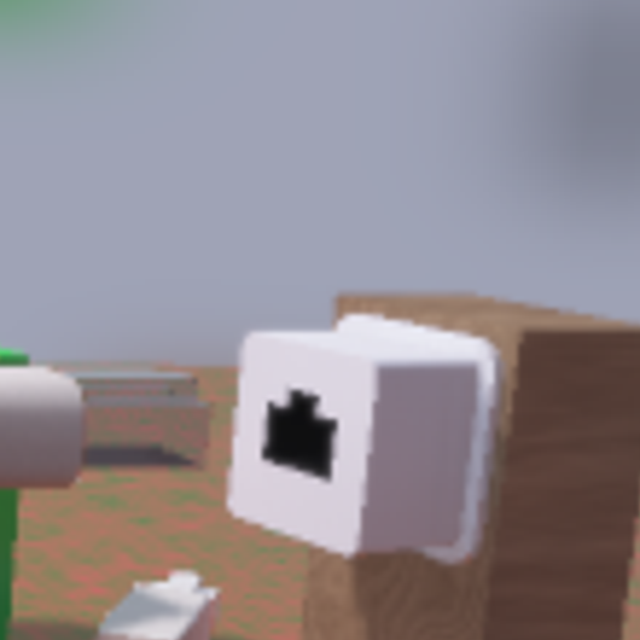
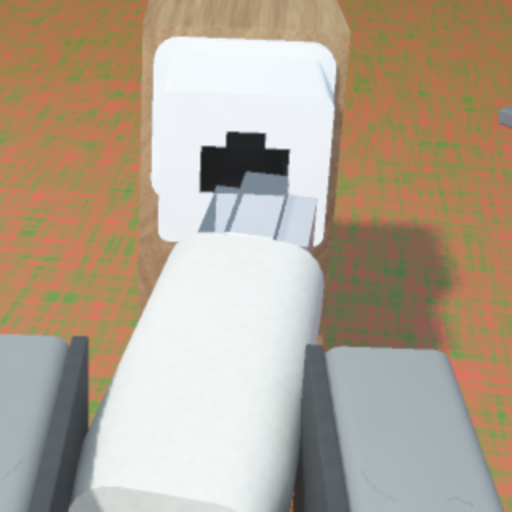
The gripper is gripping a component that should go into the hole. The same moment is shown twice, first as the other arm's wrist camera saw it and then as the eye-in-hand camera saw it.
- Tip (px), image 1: (185, 425)
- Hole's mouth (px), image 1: (298, 440)
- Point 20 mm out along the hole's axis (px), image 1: (158, 448)
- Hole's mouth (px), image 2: (244, 170)
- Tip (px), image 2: (265, 216)
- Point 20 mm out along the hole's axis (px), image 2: (247, 244)
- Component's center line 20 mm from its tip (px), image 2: (237, 311)
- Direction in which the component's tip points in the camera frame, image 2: [0.18, -0.31, 0.93]
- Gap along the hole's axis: 18.2 mm
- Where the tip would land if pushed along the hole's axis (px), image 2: (259, 152)
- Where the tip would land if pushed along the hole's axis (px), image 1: (312, 420)
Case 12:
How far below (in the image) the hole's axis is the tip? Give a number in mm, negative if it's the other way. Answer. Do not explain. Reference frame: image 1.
-2.3
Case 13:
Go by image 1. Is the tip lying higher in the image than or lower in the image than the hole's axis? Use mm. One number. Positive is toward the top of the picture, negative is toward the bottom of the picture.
2.3
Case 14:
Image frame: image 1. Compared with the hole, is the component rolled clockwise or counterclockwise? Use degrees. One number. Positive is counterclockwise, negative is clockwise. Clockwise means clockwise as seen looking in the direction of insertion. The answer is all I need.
0.0
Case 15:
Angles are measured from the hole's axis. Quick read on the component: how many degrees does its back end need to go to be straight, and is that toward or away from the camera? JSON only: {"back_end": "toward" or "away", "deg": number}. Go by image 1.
{"back_end": "toward", "deg": 10.1}
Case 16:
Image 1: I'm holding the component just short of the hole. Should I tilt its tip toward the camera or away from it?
Away from the camera.
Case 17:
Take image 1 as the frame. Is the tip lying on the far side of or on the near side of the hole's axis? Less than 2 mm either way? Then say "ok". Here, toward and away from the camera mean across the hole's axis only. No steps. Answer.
Near side
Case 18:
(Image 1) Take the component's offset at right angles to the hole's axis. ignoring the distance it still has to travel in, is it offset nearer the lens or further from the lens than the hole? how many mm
nearer the lens, 2.5 mm
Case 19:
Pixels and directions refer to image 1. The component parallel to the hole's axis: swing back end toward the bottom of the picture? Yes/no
Yes
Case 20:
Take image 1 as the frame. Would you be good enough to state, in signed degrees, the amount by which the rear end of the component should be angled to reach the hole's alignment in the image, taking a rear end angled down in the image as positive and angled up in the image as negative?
+2.0°
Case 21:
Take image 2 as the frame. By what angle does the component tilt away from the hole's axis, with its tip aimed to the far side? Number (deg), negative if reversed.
1.0
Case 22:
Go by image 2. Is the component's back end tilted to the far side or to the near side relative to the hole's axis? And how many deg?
1.0 degrees to the near side
